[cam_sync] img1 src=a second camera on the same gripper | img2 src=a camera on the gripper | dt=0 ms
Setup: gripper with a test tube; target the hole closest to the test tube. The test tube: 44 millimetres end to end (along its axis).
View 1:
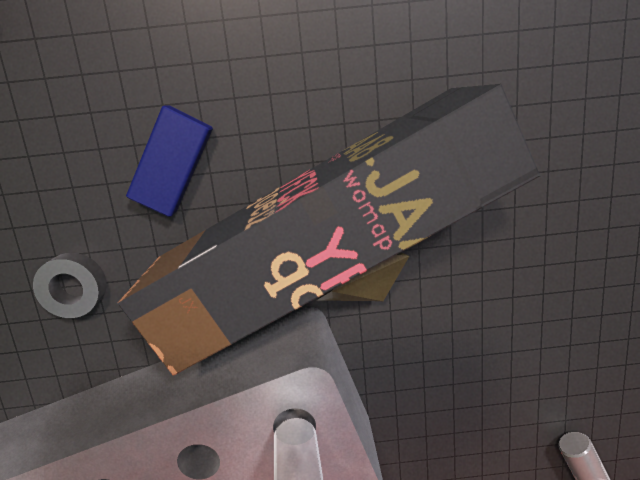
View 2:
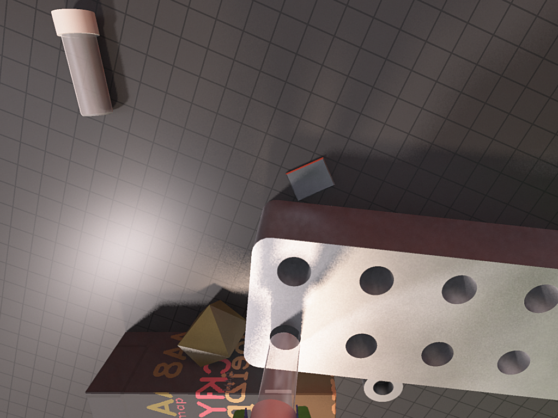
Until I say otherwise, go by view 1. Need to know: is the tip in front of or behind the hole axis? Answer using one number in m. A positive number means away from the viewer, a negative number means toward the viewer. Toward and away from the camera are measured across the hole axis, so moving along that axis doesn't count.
+0.0003
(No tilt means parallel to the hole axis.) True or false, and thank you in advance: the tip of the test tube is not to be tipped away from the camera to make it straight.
True
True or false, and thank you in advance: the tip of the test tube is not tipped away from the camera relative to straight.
False
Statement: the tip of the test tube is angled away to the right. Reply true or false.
false
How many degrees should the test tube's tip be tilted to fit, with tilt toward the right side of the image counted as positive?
3°
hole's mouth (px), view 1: (294, 427)
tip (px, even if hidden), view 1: (295, 435)
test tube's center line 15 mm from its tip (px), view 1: (297, 465)
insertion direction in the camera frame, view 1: [-0.05, -0.28, 0.96]
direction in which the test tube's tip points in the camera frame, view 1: [-0.10, -0.21, 0.97]
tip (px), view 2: (285, 343)
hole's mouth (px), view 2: (285, 337)
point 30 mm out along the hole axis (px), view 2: (283, 392)
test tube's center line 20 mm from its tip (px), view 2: (279, 380)
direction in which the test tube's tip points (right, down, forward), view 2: [0.13, -0.38, 0.91]
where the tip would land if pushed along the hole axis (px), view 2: (285, 337)
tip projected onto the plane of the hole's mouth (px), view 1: (295, 427)
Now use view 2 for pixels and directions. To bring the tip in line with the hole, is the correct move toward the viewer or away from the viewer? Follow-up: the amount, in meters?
0.0003 m away
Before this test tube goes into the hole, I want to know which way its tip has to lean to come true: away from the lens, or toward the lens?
Away from the lens
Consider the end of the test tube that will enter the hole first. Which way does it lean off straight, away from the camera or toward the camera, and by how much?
Toward the camera, 2°
